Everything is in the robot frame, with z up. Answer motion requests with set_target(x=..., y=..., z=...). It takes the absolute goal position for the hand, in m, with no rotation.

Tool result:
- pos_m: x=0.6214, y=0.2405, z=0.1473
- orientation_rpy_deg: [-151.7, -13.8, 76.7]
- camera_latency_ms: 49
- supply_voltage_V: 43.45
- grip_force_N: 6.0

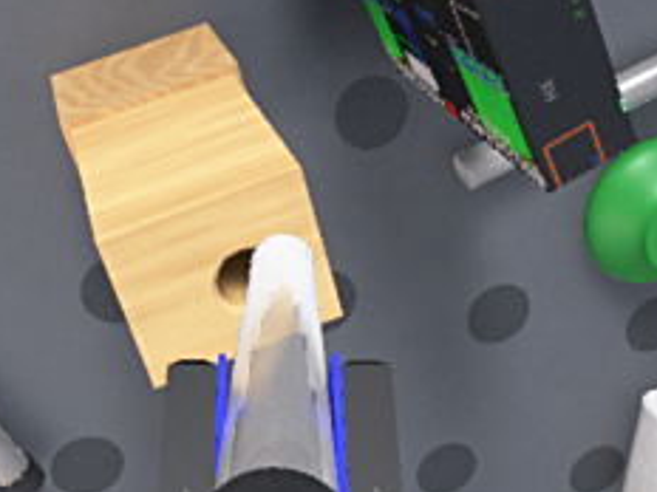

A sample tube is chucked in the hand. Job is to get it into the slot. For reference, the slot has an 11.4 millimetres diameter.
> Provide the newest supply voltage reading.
43.45 V

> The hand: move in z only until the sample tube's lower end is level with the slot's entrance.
set_target(x=0.6214, y=0.2405, z=0.1362)
